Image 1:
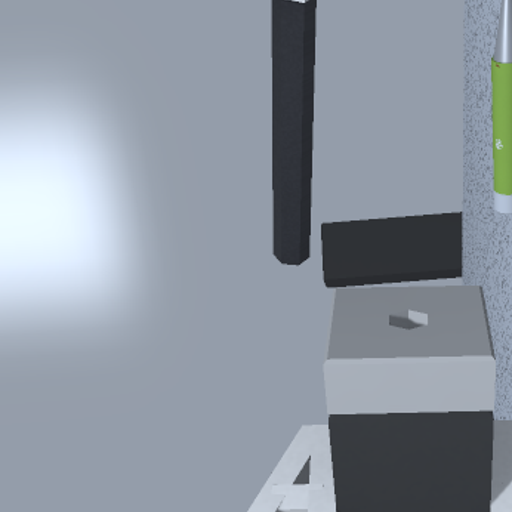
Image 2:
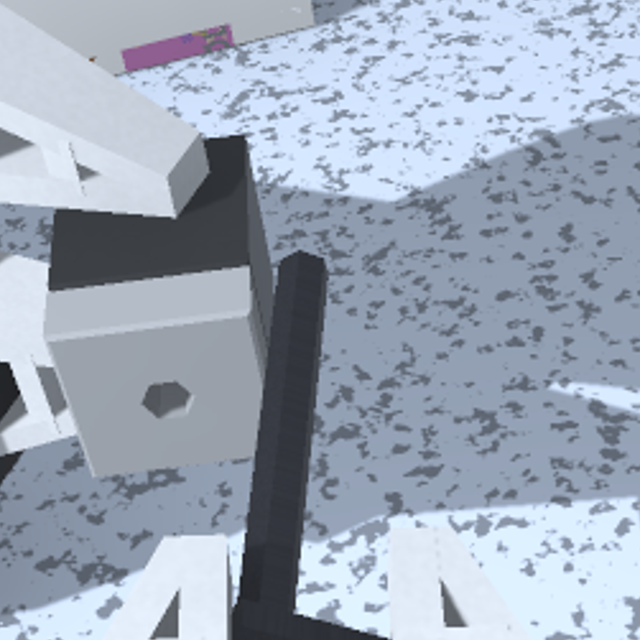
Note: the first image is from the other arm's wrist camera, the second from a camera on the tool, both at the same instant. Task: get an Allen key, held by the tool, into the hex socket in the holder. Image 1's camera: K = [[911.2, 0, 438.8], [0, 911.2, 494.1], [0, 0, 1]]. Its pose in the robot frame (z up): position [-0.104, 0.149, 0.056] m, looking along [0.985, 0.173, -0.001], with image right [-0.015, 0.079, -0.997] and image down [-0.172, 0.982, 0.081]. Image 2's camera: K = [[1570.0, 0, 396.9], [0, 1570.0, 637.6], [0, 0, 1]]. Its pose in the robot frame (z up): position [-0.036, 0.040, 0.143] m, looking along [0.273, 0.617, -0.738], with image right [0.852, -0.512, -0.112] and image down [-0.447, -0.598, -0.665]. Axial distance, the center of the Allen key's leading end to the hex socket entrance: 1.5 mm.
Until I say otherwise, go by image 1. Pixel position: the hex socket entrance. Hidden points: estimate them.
(408, 319)

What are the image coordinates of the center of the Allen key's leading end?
(291, 257)

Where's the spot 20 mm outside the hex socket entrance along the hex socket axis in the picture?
(403, 119)

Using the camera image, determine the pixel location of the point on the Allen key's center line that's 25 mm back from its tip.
(293, 27)

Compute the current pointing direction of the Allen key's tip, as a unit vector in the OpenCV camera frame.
[-0.12, 0.71, 0.70]

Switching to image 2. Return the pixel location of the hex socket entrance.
(168, 400)

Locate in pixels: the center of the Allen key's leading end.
(304, 266)

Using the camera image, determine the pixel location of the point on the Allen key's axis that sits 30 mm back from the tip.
(268, 582)

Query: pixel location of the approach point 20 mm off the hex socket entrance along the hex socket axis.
(165, 572)

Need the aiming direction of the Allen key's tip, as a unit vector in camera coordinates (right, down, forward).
[0.05, -0.85, 0.52]

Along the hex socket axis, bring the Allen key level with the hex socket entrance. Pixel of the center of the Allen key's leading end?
(303, 255)

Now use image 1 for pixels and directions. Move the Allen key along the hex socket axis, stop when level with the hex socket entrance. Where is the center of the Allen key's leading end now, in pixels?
(292, 269)

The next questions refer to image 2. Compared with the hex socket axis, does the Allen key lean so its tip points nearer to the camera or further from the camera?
nearer

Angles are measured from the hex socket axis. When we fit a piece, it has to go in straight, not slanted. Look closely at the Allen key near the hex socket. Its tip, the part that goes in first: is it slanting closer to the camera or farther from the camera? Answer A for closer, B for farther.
A

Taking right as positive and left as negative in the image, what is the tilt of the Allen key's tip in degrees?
7°

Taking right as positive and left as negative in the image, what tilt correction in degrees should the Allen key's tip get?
-7°

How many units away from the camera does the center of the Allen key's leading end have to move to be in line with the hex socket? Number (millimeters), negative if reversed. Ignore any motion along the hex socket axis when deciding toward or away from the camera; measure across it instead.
15.4

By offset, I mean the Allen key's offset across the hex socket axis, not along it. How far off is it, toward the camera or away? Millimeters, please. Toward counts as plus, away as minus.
+15.4 mm
